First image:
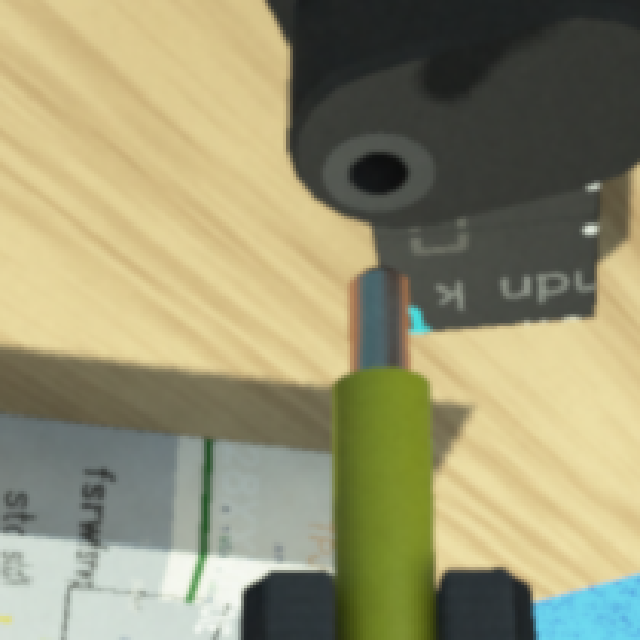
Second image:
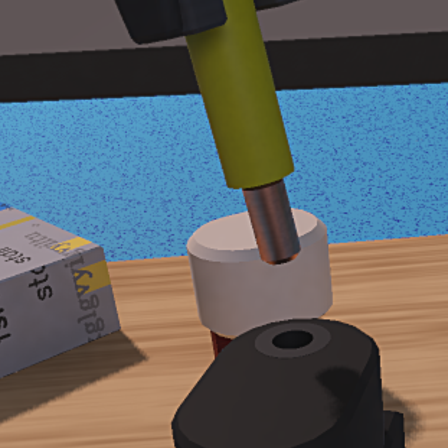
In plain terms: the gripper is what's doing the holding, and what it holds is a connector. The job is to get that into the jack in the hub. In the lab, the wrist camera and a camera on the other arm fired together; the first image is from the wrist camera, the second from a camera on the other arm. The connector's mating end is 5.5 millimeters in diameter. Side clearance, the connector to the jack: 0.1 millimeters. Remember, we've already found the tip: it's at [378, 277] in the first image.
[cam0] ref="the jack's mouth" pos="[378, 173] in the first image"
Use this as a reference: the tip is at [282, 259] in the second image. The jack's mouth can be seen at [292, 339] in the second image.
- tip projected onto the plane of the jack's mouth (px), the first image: [378, 174]
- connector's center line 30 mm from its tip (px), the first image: [384, 591]

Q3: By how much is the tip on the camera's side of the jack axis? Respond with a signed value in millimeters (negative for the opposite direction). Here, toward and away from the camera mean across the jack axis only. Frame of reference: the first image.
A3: -0.1

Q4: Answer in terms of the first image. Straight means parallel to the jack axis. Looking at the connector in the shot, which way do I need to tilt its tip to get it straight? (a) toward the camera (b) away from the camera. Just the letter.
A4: b

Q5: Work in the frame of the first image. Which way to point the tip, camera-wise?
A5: Away from the camera.
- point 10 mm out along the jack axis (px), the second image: [284, 272]

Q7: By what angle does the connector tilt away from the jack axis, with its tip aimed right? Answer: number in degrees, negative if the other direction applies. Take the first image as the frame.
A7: -1

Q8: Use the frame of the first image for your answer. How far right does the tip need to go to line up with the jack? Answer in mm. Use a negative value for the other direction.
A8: 0.0
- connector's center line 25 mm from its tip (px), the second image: [230, 63]
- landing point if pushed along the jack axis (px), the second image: [292, 339]
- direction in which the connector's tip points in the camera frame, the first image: [0.00, -0.98, 0.22]
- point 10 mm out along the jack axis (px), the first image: [378, 259]
